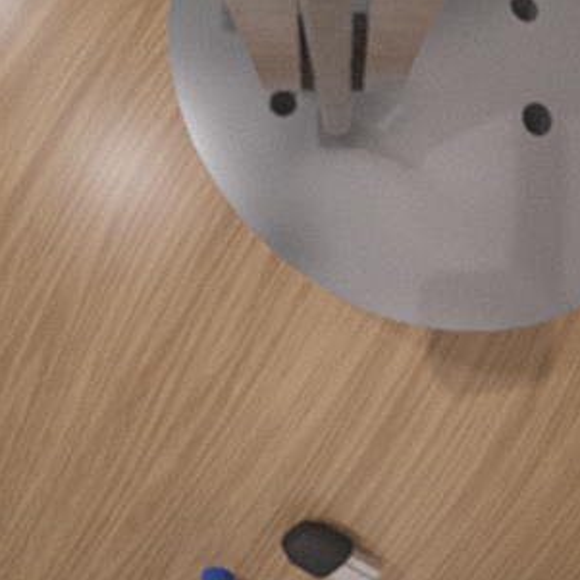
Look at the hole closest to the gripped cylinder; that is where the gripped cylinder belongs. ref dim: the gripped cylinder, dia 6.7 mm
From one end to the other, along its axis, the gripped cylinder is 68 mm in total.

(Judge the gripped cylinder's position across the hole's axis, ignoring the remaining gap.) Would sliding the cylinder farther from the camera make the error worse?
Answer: No

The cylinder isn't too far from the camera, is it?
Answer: No, it isn't.

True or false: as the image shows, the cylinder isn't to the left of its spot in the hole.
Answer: True

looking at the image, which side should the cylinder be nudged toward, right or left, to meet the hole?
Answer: left

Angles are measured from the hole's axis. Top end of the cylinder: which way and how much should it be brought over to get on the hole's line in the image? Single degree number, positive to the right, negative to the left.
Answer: 8°

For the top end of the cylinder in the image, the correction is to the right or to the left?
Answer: right

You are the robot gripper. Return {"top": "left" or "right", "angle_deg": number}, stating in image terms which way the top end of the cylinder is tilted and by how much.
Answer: {"top": "left", "angle_deg": 8}
